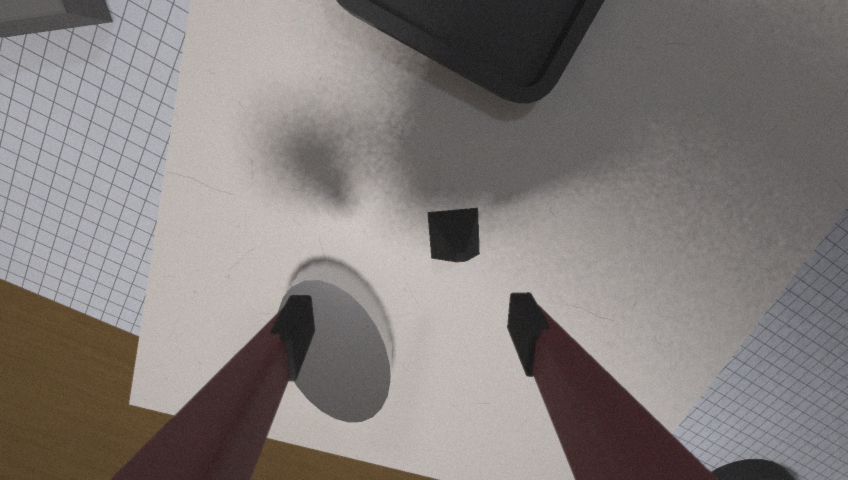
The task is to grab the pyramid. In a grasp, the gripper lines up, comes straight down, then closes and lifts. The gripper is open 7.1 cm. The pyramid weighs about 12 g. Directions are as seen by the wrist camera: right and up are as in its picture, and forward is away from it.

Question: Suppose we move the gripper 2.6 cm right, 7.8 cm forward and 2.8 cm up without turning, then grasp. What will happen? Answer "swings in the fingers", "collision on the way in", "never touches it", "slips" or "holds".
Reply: holds

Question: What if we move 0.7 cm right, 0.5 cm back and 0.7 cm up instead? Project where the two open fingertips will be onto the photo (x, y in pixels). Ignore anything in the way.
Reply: [328, 297] and [529, 294]

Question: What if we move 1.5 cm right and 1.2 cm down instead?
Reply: [354, 346] and [548, 343]

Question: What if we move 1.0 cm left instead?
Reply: [286, 313] and [481, 310]

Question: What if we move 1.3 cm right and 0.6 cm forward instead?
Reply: [353, 310] and [539, 308]
